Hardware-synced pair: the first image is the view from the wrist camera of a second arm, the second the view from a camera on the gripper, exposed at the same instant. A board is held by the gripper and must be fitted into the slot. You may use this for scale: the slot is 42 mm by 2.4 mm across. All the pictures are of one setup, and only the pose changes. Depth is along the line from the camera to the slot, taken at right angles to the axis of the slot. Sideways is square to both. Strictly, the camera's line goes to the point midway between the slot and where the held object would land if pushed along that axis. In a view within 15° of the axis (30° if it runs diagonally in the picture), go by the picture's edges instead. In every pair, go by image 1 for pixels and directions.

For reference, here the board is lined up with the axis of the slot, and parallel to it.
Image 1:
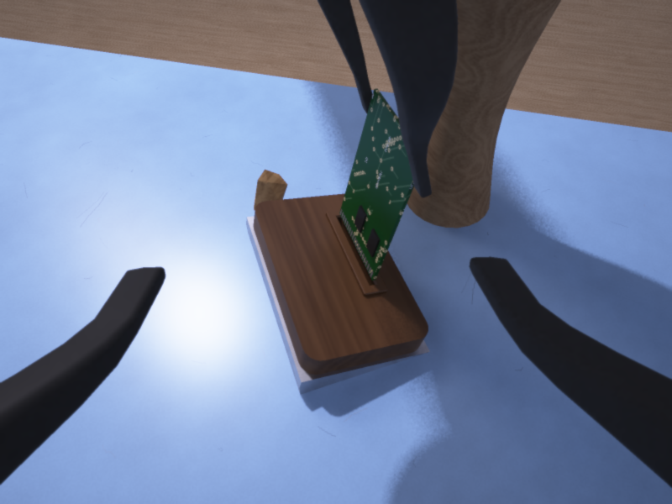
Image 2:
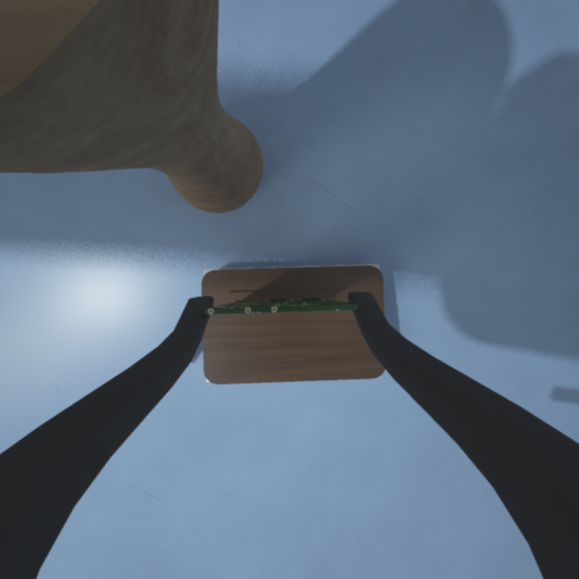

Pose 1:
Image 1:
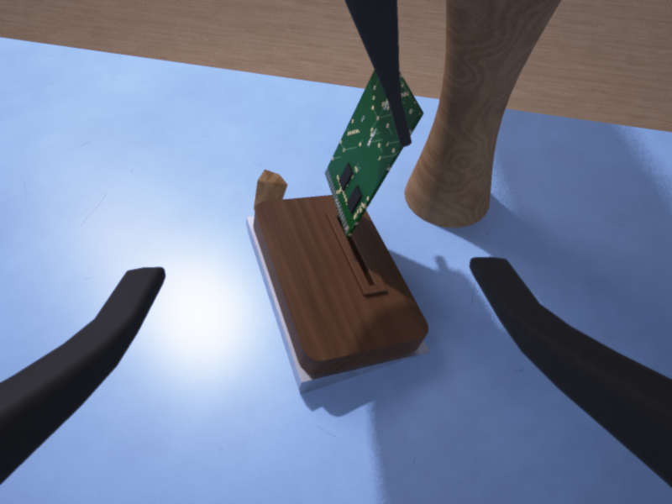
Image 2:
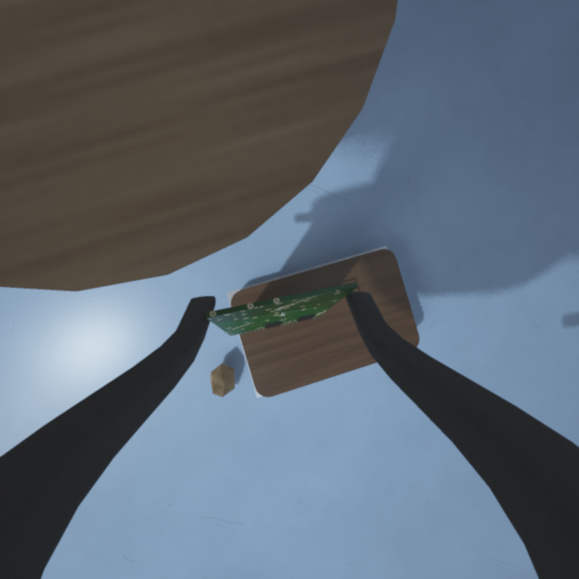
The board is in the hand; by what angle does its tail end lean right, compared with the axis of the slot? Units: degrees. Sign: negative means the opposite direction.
+10
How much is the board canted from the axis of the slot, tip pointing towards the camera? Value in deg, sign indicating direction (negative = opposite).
+3
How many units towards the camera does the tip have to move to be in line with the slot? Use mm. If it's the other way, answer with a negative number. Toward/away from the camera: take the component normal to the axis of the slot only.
+15
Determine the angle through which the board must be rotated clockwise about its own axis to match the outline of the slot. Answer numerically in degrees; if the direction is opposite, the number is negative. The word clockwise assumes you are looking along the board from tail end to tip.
-5

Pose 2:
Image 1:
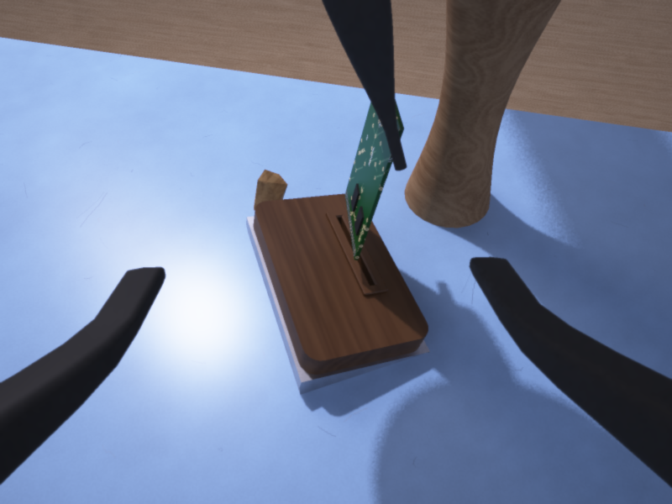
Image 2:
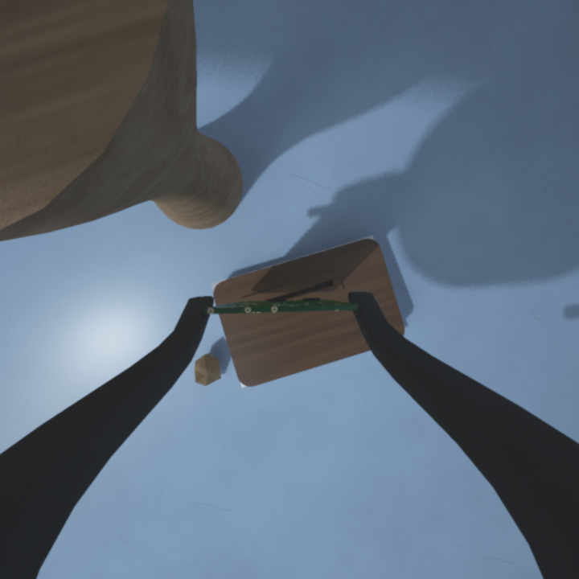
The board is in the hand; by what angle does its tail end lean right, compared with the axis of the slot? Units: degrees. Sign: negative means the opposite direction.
0
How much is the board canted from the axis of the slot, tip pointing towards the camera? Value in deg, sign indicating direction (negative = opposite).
0
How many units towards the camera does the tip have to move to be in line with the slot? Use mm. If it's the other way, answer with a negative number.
+4
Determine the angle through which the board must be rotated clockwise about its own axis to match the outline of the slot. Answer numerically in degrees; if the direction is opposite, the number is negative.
-15

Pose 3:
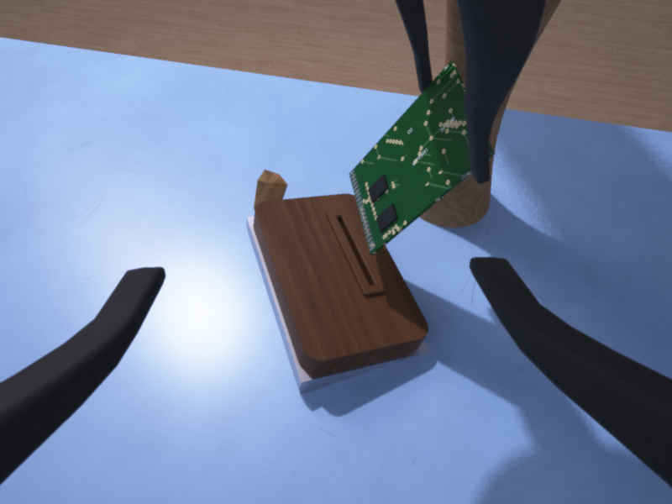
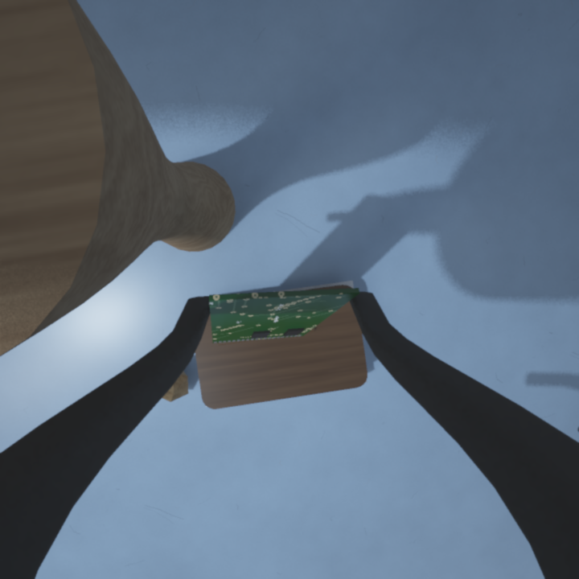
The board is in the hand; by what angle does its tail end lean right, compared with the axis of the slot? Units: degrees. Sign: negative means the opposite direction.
+21
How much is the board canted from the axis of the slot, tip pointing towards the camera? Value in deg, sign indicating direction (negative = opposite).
-1
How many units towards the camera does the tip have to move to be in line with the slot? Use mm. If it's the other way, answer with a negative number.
+1
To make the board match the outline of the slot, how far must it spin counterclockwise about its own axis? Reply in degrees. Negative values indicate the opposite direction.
+4

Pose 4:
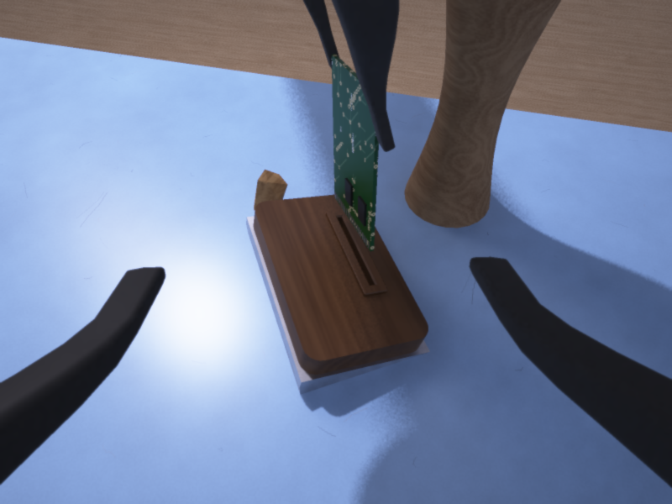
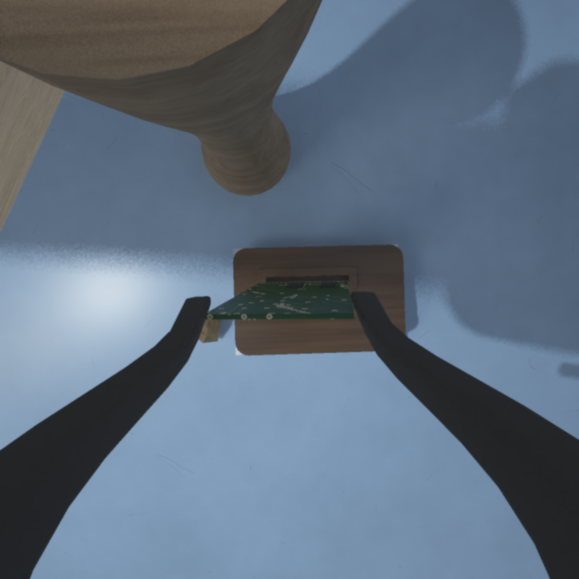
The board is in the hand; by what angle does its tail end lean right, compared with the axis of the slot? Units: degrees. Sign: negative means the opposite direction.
-13
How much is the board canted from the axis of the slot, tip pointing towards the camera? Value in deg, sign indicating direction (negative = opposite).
+3
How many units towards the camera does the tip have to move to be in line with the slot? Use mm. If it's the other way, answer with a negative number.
+2
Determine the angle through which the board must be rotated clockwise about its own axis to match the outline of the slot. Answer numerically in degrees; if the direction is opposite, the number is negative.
0

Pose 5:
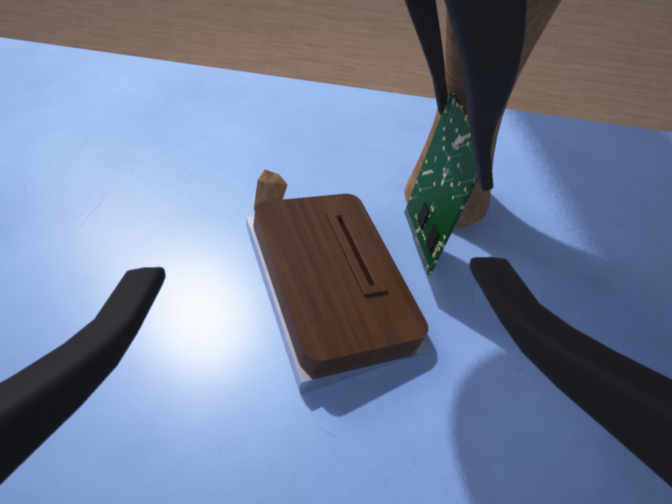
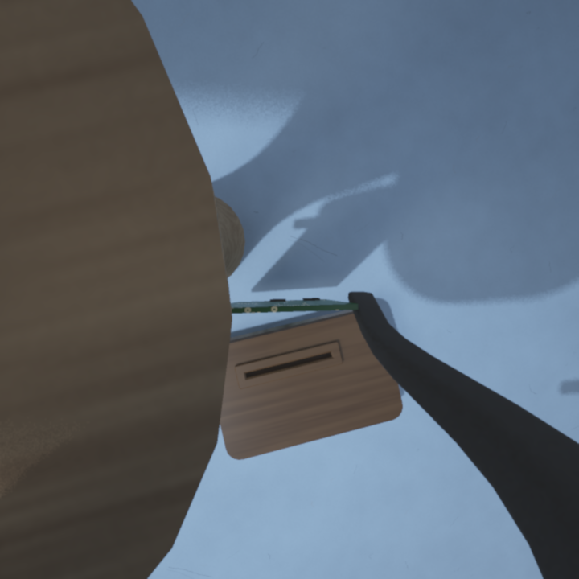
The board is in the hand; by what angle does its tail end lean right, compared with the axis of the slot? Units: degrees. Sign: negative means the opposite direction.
-1
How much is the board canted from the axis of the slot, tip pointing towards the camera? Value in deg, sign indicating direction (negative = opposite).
+2
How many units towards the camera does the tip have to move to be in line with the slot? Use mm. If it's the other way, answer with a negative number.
+17
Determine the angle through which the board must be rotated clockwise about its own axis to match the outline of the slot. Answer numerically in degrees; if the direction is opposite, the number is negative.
-11
